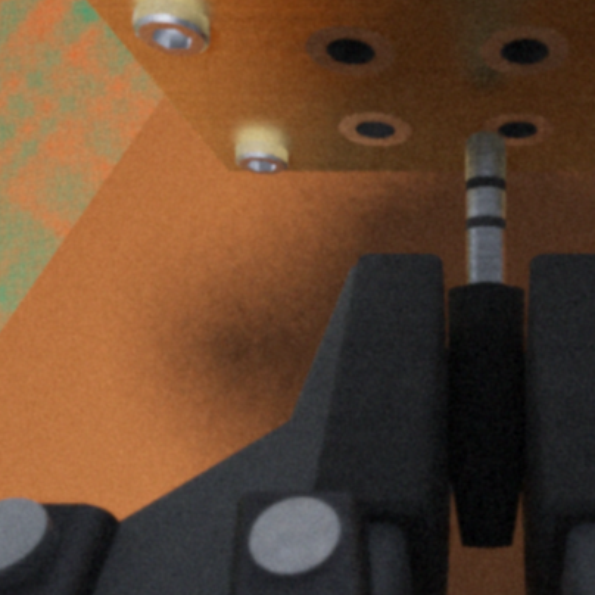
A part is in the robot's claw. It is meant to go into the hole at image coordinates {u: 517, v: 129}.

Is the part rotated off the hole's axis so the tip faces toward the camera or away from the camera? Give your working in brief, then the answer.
If it were straight, the part would be seen about 65° from end-on
It's seen about 68° from end-on
Its rear end leans 68 - 65 = 3° away from the camera, so its tip points toward the camera
Answer: Toward
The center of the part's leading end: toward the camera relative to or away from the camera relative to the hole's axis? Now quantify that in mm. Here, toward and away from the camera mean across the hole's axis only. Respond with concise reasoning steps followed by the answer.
Tip at (485, 136), hole at (517, 129)
Gap along the axis ≈ 2.7 mm
Pushed straight in, it lands at (485, 108)
Its miss has a component of 21.9 px toward the camera
Scale that way ≈ 5.01 px/mm
Offset = 21.9 / 5.01 = 4.4 mm
Answer: Toward, 4.4 mm
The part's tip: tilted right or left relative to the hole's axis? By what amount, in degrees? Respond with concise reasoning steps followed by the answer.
Tip at (485, 136)
30 mm back along its center line: (486, 475)
If it were straight, that would be at (485, 475)
The difference has a component of 0.5 px right
At about 11.78 px/mm, that's 0.5 / 11.78 = 0.0 mm
Its rear end leans asin(0.0 / 30) = 0° that way
Answer: 0°
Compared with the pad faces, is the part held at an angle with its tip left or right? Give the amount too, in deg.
0°
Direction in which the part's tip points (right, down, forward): [0.00, -1.00, 0.08]
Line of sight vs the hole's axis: 65°
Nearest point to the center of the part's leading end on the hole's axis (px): (517, 156)
